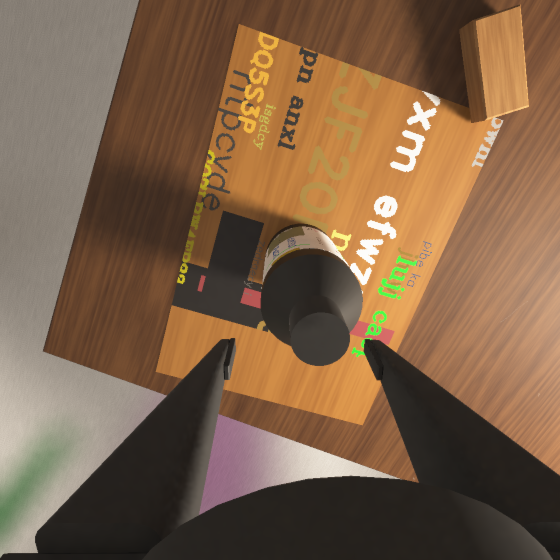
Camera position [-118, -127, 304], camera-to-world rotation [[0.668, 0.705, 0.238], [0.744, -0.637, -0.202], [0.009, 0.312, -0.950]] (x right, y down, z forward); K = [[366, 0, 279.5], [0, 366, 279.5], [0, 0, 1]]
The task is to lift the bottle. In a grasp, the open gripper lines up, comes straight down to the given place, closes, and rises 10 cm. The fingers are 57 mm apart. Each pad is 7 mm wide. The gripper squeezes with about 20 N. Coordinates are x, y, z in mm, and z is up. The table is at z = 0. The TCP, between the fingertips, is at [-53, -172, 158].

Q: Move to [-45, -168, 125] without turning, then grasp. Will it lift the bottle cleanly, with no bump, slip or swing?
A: Yes.

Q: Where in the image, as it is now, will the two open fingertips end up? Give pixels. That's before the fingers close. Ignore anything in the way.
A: [257, 320] and [364, 321]

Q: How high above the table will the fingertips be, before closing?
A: 125 mm

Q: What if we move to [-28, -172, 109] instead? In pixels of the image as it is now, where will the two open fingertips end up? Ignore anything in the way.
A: [273, 332] and [370, 333]

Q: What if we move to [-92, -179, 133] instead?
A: [174, 274] and [291, 275]

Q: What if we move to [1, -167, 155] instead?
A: [320, 409] and [437, 410]

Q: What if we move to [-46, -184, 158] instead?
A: [228, 369] and [353, 370]
